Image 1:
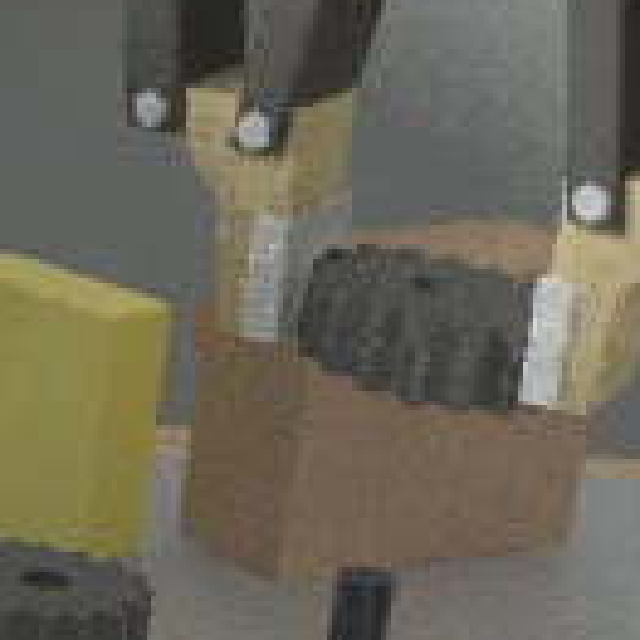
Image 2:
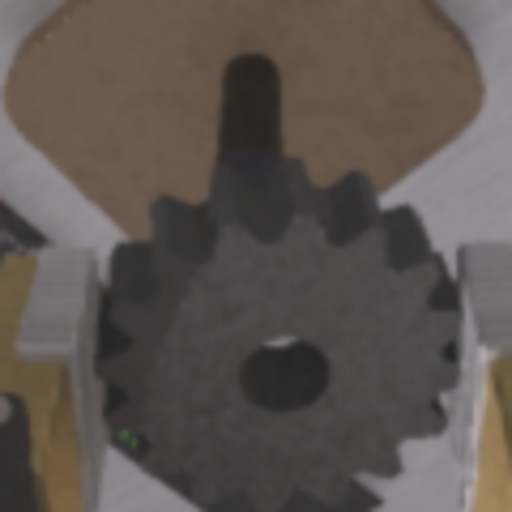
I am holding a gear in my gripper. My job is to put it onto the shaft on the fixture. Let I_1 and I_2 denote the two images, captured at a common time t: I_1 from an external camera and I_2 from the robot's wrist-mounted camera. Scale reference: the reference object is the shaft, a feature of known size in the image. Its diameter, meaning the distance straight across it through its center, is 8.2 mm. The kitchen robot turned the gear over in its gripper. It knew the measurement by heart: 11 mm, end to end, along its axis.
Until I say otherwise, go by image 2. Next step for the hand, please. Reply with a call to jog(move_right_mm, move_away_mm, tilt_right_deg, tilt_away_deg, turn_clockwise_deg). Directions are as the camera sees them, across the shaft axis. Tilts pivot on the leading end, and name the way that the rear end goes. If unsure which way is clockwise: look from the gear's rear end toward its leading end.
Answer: jog(-2.9, 0.9, -5, 0, 0)
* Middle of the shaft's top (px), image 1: [366, 576]
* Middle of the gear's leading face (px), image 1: [423, 368]
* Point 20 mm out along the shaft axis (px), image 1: [389, 436]
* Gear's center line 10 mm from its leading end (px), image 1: [441, 295]
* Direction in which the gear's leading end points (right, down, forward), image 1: [-0.18, 0.84, 0.51]
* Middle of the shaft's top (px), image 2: [249, 176]
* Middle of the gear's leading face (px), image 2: [274, 311]
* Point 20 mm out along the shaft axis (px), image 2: [246, 265]
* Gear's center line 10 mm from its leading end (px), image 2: [284, 370]
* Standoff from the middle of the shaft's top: 30.0 mm
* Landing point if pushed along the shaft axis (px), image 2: [273, 170]
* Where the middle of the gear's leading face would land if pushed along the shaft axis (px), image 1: [388, 580]
